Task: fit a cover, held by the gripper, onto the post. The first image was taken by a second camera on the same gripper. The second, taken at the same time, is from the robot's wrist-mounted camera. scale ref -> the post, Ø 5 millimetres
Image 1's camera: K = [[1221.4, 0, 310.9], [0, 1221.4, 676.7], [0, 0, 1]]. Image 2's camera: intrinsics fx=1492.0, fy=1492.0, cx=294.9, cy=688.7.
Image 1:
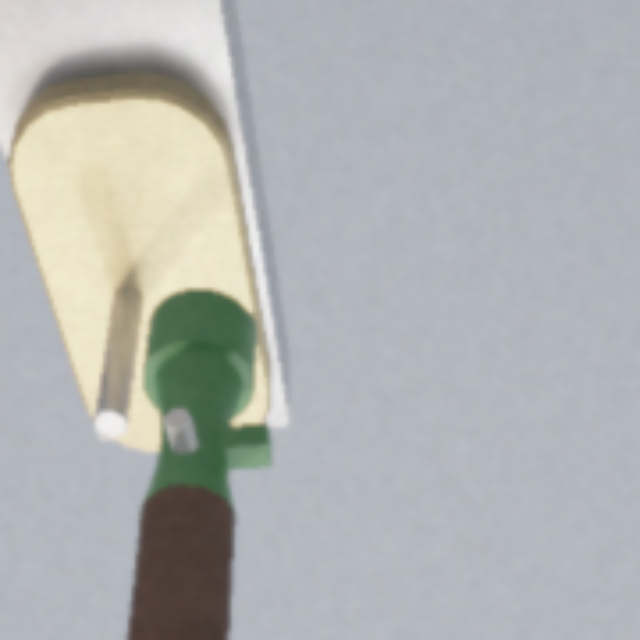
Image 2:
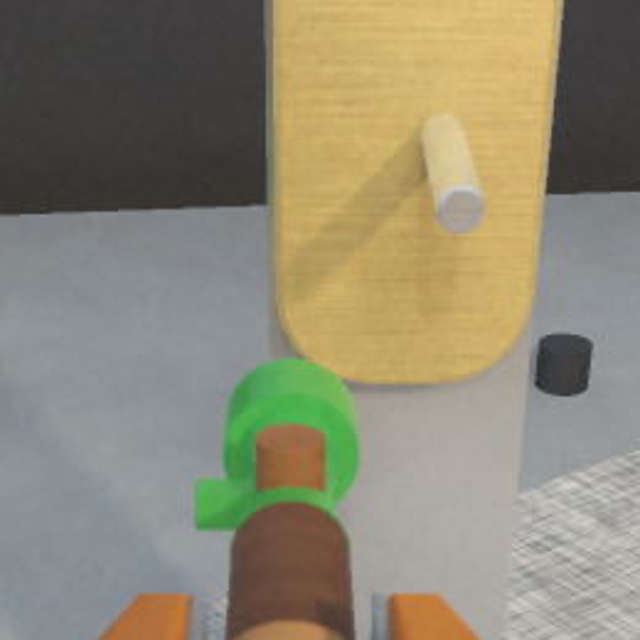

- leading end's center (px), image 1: x=203, y=331
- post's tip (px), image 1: x=110, y=424
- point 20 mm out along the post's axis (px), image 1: x=96, y=526
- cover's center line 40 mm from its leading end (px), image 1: x=183, y=581
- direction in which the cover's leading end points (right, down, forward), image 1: [0.00, -0.83, 0.56]
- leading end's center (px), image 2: x=291, y=419
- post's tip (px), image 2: x=461, y=211
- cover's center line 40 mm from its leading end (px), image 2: x=290, y=604
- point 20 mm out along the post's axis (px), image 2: x=478, y=279
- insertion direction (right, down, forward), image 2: [0.01, -0.57, 0.82]
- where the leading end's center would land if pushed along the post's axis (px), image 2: x=292, y=391
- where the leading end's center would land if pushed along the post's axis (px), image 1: x=205, y=295

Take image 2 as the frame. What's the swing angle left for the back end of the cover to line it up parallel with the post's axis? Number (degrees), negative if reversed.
1

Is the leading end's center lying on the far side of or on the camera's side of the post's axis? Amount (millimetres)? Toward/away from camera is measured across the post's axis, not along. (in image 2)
far side, 17.8 mm

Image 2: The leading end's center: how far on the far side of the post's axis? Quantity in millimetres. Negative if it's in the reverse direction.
17.8

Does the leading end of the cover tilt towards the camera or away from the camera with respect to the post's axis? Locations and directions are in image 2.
away

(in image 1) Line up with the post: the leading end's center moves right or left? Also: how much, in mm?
left, 10.7 mm

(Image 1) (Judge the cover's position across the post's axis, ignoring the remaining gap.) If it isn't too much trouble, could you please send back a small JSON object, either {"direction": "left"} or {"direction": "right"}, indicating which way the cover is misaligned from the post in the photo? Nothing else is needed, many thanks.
{"direction": "right"}
